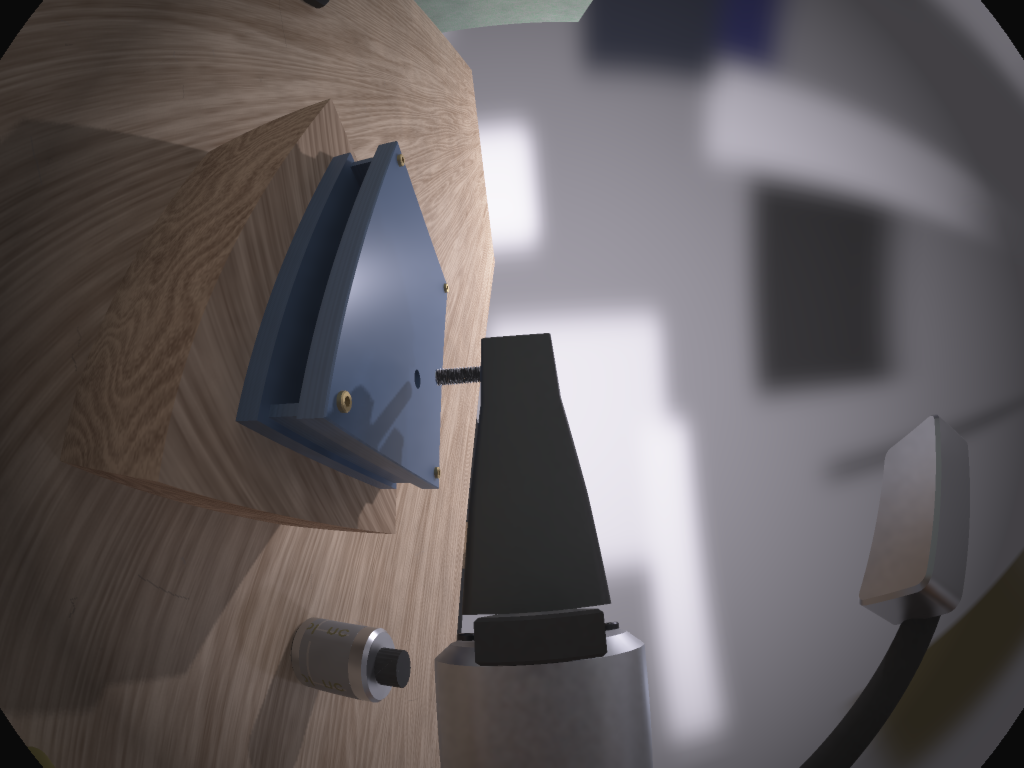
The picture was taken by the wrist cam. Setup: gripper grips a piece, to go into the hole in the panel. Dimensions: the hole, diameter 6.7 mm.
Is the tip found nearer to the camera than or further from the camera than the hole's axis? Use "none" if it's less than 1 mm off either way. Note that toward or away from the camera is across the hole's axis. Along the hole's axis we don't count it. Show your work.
Tip at x=436, y=377, hole at x=417, y=379
Gap along the axis ≈ 7.1 mm
Pushed straight in, it lands at x=417, y=379
Its miss has a component of 0.1 px nearer to the camera
Scale that way ≈ 0.88 px/mm
Offset = 0.1 / 0.88 = 0.1 mm
Final answer: none
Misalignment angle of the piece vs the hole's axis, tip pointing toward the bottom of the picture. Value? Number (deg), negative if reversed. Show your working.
Tip at x=436, y=377
10 mm back along its center line: x=465, y=375
If it were straight, that would be at x=465, y=375
The difference has a component of 0.2 px toward the top of the picture
At about 2.96 px/mm, that's 0.2 / 2.96 = 0.1 mm
Its tail end leans asin(0.1 / 10) = 1° that way, so its tip points toward the bottom of the picture
Final answer: 1
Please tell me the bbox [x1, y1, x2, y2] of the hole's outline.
[414, 369, 420, 388]
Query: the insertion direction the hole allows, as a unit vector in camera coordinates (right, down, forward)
[-1.00, 0.07, 0.06]
